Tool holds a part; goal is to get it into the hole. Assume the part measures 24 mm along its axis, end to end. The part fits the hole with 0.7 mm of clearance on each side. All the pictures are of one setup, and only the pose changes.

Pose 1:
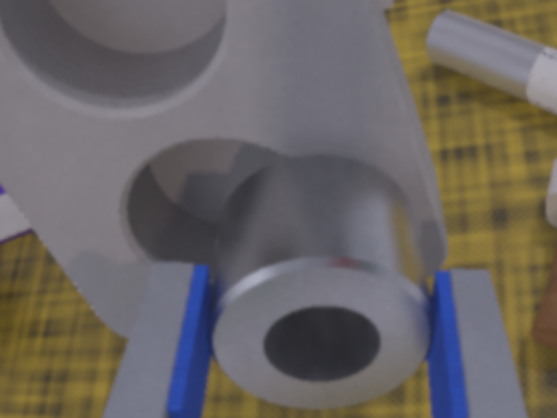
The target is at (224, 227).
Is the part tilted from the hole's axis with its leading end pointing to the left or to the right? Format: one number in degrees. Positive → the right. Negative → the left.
-3.3
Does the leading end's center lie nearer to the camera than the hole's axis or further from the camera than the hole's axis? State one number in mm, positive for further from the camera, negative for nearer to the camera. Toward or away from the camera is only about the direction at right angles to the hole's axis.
-2
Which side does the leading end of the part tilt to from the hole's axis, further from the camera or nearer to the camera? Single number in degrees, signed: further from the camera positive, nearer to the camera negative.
0.4
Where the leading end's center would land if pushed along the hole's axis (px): (316, 228)

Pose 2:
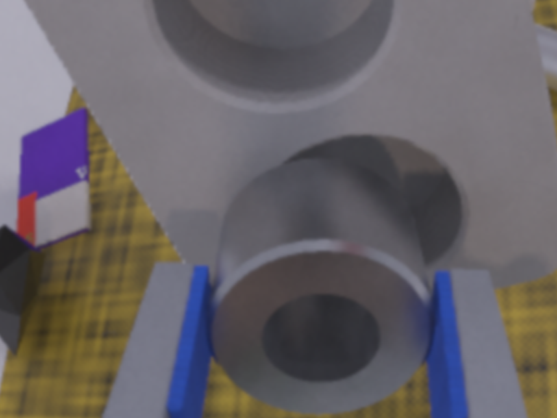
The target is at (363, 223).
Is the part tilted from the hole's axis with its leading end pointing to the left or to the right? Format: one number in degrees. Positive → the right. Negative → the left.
-2.3
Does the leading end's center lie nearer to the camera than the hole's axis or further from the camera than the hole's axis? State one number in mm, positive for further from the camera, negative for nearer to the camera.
1
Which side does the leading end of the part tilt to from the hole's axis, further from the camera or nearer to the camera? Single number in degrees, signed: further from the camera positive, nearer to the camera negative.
7.2
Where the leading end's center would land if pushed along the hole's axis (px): (319, 228)

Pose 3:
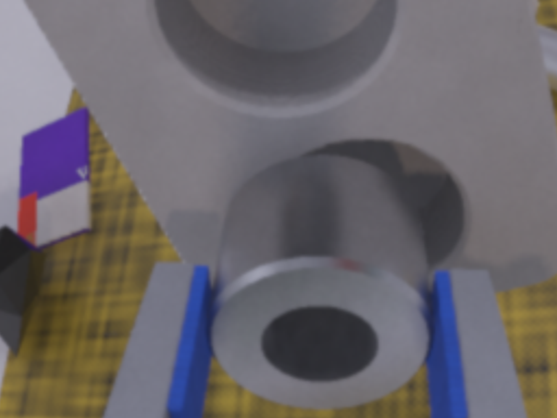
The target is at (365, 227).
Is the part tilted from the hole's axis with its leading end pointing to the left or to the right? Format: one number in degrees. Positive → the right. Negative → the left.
0.0
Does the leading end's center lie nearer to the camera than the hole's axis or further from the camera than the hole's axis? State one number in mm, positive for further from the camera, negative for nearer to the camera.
-2
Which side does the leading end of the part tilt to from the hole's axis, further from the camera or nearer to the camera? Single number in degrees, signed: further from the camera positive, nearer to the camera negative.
0.0
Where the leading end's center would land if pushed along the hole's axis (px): (322, 221)

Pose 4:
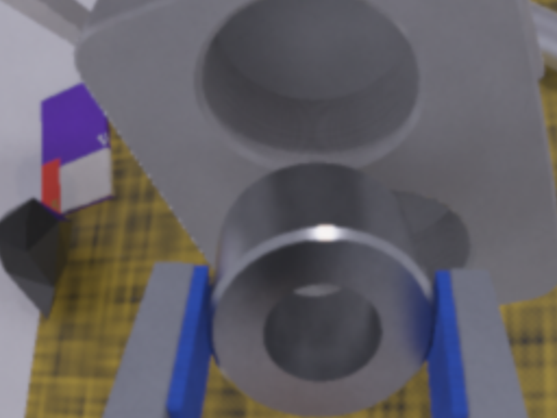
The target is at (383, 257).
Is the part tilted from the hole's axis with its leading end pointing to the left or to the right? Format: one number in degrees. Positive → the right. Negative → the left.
-4.8
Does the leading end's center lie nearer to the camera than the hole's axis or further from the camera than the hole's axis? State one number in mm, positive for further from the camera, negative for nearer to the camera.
-17
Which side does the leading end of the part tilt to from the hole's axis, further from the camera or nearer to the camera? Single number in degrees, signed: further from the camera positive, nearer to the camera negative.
20.1
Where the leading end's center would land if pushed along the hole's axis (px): (317, 200)

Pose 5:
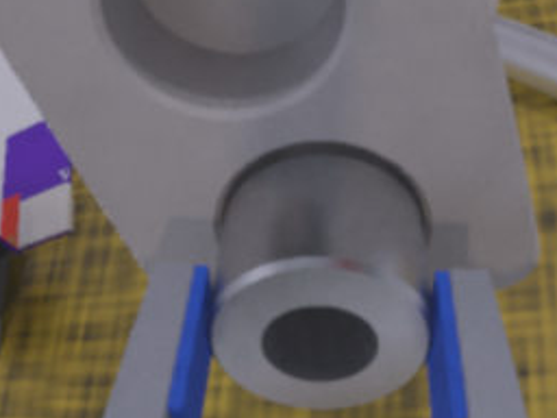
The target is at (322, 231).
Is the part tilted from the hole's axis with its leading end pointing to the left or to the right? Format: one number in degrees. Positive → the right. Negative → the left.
0.0
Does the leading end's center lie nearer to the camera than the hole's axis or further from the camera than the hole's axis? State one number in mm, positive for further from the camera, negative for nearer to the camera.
0
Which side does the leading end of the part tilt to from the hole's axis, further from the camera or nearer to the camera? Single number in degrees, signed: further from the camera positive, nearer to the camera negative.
0.0
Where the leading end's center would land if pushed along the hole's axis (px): (322, 231)

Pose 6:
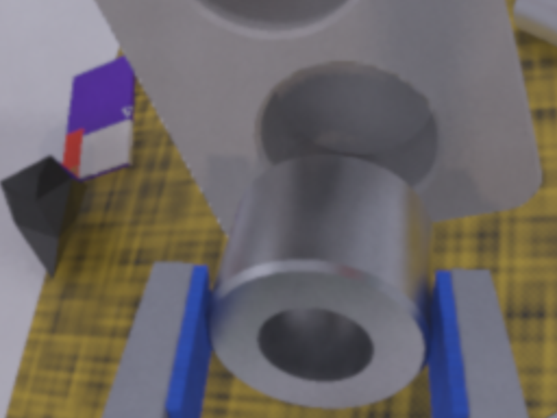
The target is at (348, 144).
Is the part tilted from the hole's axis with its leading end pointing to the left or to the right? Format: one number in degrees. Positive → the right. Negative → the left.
0.0
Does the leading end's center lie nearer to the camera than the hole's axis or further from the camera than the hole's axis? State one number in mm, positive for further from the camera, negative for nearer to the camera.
0
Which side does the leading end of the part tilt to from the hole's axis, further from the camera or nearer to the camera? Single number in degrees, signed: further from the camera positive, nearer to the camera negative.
0.4
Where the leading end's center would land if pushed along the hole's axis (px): (346, 144)

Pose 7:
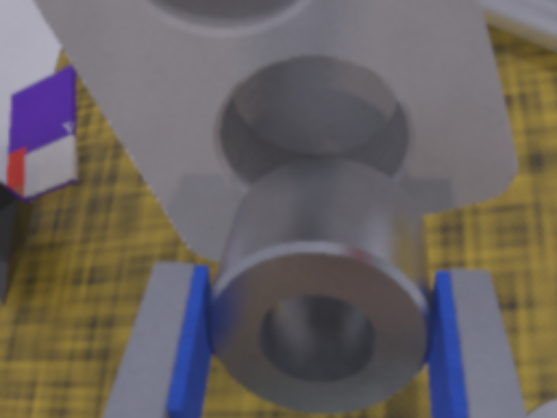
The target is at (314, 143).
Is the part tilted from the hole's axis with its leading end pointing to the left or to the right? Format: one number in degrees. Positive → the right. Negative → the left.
3.5
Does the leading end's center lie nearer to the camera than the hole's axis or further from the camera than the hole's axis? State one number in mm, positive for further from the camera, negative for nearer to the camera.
7
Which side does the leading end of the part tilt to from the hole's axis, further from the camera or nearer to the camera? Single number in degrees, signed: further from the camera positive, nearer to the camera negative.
8.6
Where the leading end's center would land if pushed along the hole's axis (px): (329, 173)

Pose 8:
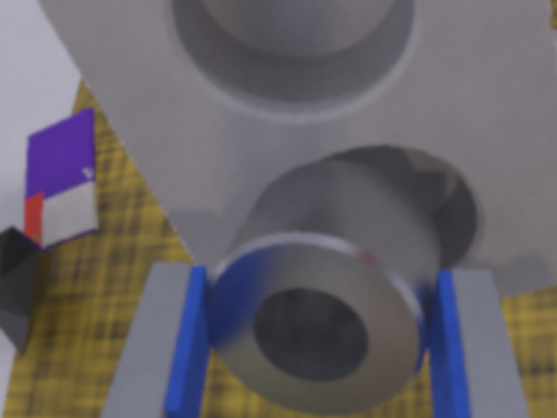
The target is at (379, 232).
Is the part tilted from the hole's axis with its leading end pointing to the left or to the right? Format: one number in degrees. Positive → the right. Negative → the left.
10.6
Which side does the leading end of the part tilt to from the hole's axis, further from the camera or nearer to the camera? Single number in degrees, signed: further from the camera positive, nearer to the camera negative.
11.2
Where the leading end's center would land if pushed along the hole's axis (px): (341, 232)
